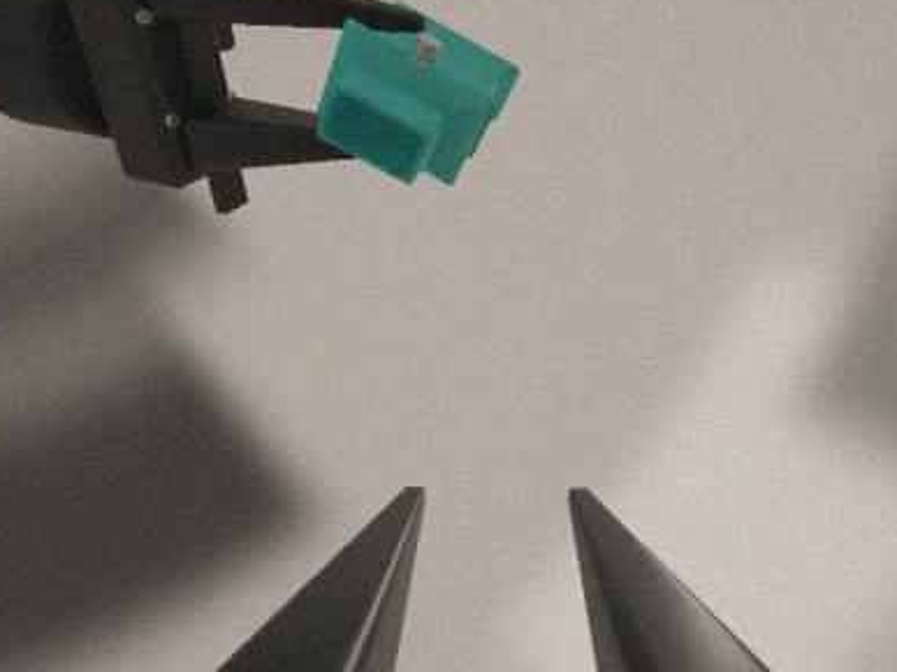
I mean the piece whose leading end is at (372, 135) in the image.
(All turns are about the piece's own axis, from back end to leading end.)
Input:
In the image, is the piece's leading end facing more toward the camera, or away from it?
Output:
Toward
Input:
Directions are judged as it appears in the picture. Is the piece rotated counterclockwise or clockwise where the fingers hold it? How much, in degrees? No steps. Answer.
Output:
Clockwise, 28°
